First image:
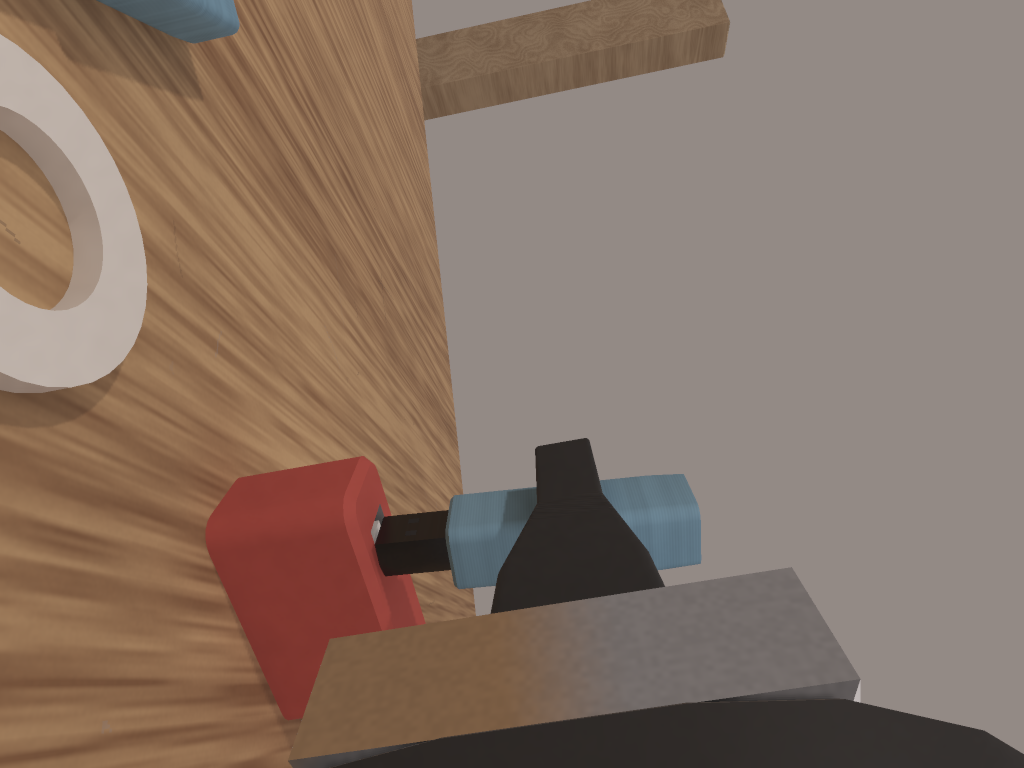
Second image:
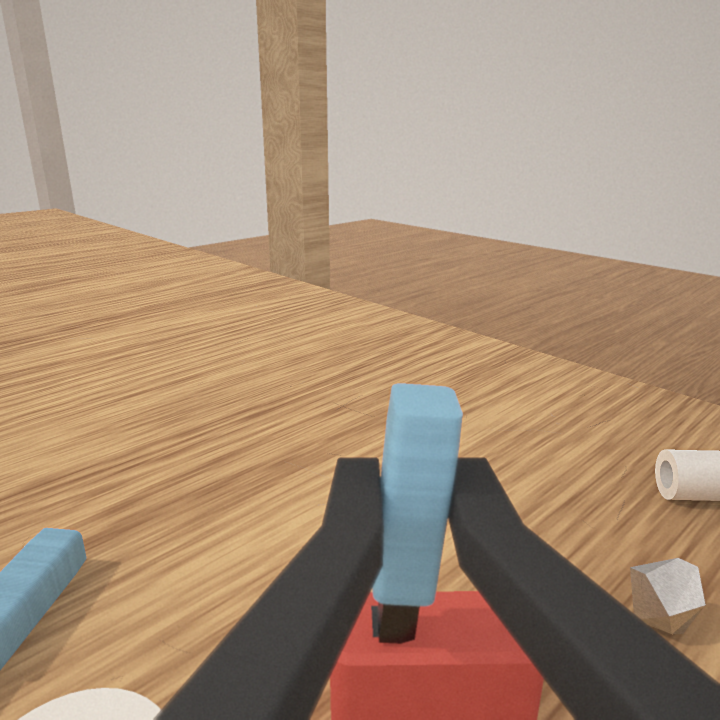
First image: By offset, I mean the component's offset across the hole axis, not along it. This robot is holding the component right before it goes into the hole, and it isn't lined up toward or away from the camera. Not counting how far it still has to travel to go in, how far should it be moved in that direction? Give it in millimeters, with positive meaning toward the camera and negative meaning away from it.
-1.6 mm

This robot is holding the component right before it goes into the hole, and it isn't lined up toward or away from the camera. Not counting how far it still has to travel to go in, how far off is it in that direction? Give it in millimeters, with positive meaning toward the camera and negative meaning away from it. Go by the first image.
+1.6 mm

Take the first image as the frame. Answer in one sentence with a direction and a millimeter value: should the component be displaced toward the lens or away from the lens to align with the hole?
It should be displaced 1.6 mm away from the lens.

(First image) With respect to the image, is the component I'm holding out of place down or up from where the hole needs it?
down

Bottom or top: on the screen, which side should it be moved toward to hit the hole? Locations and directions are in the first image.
top

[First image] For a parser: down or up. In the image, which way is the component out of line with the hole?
down

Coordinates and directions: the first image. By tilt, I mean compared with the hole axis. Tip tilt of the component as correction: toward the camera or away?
As correction, the tip should be tilted 2° away from the camera.

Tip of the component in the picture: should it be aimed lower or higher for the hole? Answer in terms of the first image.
lower

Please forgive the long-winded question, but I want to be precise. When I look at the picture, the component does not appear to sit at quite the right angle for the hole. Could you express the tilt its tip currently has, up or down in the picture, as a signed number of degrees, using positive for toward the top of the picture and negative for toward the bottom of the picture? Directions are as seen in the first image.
+4°
